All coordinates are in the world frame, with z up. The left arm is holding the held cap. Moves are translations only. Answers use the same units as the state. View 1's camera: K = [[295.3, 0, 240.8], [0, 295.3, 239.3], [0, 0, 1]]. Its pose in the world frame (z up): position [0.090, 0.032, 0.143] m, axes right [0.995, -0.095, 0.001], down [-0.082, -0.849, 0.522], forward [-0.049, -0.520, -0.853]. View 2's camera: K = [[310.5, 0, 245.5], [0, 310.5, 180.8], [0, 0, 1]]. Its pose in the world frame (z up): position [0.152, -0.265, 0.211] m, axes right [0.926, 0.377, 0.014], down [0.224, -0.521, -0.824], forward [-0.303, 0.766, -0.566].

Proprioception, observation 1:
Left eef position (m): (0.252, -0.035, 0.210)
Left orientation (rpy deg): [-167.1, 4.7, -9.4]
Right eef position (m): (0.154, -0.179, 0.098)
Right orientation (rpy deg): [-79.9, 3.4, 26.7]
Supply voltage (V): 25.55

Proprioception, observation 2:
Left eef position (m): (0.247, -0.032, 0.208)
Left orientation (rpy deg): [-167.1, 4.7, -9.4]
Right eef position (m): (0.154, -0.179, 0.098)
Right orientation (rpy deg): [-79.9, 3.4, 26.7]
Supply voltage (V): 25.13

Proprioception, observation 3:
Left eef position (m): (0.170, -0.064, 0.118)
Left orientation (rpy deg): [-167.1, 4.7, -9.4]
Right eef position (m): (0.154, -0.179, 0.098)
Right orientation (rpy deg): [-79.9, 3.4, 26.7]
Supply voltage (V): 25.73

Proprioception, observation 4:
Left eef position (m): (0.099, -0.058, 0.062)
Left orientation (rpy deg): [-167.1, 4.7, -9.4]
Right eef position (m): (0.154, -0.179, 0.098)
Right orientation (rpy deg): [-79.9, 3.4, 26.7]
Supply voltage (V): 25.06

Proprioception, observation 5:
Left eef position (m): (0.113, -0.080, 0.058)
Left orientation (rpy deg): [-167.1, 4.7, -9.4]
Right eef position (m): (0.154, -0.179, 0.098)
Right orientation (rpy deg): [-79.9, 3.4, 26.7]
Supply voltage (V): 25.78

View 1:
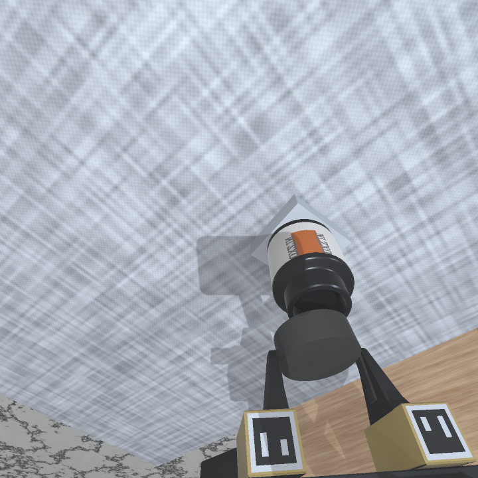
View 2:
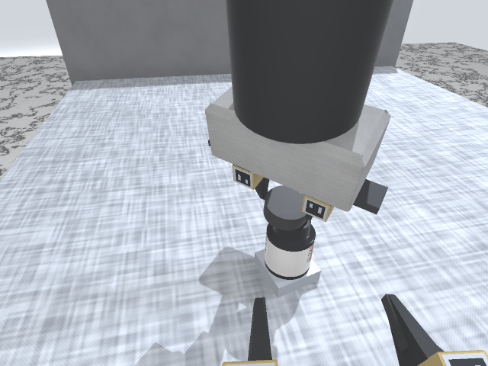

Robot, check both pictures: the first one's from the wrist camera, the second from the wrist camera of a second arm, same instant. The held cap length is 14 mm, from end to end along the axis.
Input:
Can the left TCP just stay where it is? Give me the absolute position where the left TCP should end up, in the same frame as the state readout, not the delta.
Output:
(0.113, -0.080, 0.058)
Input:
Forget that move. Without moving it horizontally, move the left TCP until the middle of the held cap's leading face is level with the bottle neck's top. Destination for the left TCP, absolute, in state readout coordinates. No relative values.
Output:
(0.113, -0.080, 0.050)
